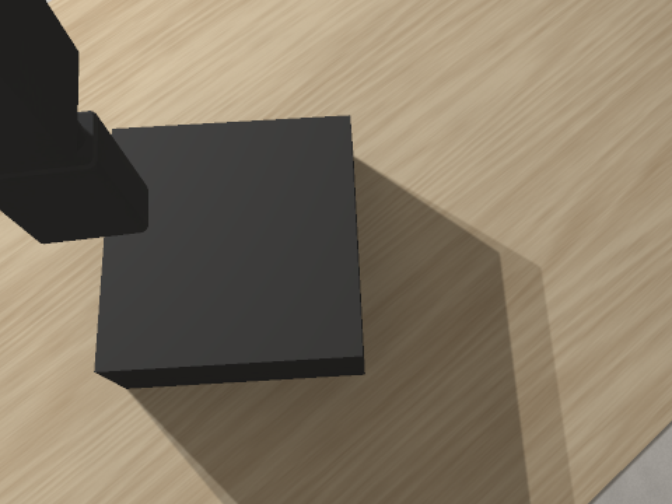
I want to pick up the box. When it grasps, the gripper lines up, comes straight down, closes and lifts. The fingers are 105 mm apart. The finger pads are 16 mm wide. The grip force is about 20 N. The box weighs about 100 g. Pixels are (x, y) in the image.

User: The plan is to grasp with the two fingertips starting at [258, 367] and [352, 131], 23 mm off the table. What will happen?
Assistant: A finger hits the box on the way in.
